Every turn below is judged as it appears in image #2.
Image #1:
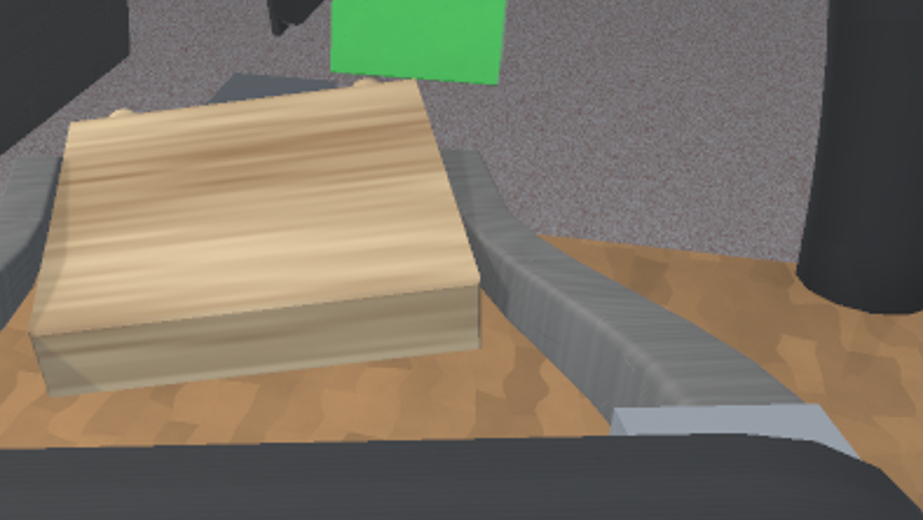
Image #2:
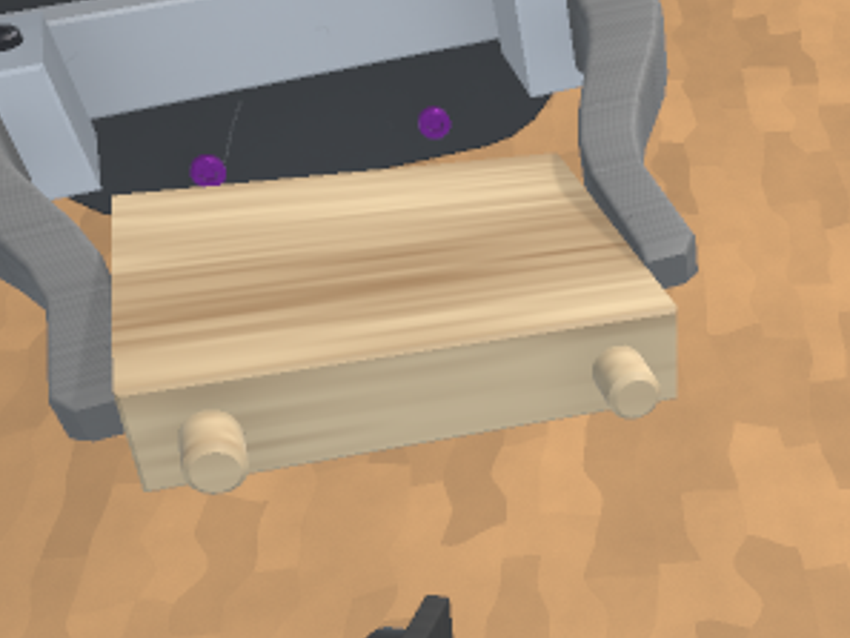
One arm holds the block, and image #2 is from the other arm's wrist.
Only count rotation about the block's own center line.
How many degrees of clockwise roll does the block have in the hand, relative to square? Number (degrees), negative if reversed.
7.4

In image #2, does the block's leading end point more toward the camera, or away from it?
toward

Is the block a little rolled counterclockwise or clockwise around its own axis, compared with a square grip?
clockwise
